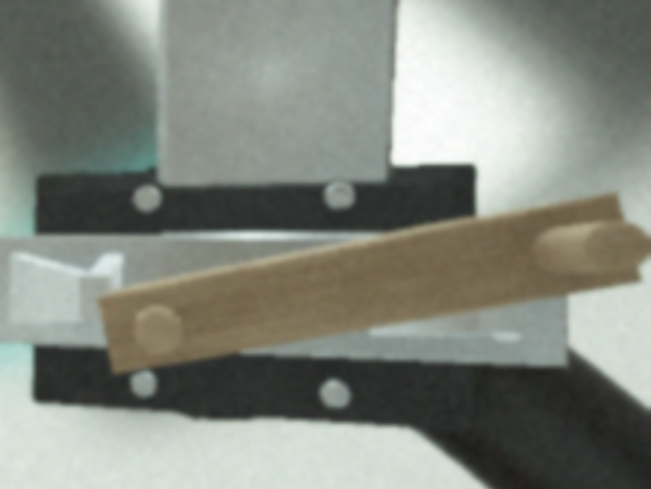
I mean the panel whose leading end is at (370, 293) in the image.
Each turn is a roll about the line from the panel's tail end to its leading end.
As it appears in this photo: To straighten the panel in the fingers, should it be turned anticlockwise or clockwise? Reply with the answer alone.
clockwise
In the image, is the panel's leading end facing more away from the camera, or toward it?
toward
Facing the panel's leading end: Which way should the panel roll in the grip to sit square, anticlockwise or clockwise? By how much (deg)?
clockwise, 13.6°
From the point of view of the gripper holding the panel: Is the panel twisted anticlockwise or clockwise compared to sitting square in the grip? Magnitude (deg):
clockwise, 13.6°
